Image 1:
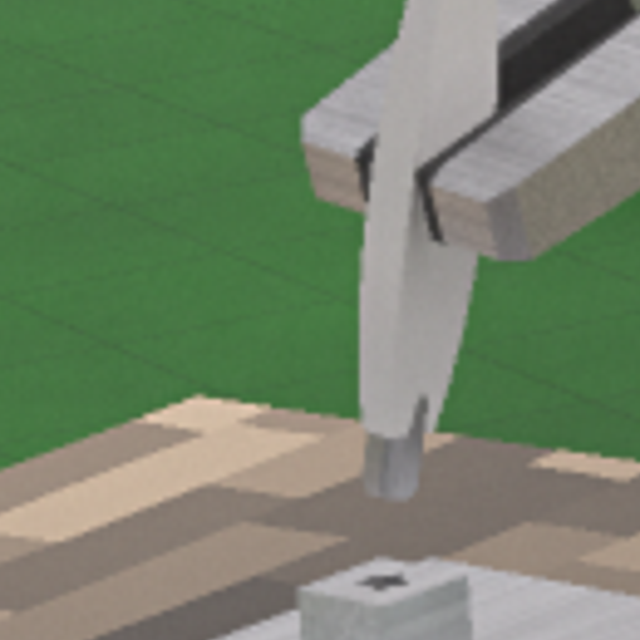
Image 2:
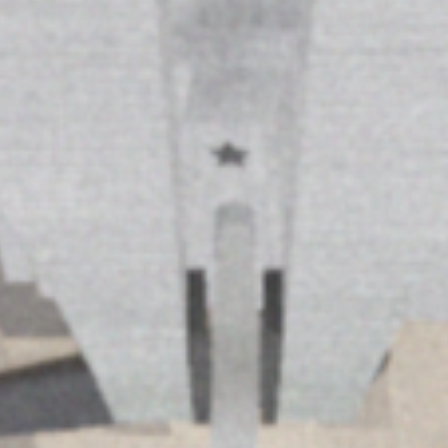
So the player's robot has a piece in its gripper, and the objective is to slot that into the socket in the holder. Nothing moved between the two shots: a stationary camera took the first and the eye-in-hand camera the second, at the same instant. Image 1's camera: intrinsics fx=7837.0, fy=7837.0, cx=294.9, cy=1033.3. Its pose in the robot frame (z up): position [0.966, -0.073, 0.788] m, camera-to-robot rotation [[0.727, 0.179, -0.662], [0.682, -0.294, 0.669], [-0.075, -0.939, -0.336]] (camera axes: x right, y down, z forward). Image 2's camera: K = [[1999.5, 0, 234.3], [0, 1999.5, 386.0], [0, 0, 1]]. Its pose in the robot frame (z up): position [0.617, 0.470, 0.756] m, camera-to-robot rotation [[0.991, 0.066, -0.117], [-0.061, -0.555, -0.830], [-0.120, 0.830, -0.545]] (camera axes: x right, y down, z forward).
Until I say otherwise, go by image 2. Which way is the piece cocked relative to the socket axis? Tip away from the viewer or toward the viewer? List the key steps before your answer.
Tip at (234, 208)
20 mm back along its center line: (234, 358)
If it were straight, that would be at (208, 378)
The difference has a component of 20.2 px toward the viewer
At about 6.05 px/mm, that's 20.2 / 6.05 = 3.3 mm
Its tail end leans asin(3.3 / 20) = 9° that way, so its tip points away from the viewer
=> Away
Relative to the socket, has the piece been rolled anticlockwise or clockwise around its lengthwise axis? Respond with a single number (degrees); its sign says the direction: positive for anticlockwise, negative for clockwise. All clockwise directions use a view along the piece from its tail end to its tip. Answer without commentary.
-4
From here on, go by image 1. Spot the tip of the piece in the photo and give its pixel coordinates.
(389, 495)
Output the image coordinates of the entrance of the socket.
(382, 581)
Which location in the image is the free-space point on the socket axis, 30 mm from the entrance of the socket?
(352, 175)
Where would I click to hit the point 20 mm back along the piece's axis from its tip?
(424, 223)
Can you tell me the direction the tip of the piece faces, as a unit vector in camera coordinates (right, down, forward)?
[-0.12, 0.94, 0.32]
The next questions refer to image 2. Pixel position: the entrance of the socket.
(229, 155)
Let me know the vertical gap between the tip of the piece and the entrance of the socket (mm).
6.6 mm
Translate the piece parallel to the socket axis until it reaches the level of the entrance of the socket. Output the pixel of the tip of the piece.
(242, 156)
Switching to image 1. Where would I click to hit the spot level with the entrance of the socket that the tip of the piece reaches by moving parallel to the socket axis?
(395, 584)
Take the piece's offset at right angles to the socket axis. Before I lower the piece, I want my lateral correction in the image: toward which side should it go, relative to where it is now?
The left.
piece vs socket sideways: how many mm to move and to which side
0.9 mm, left
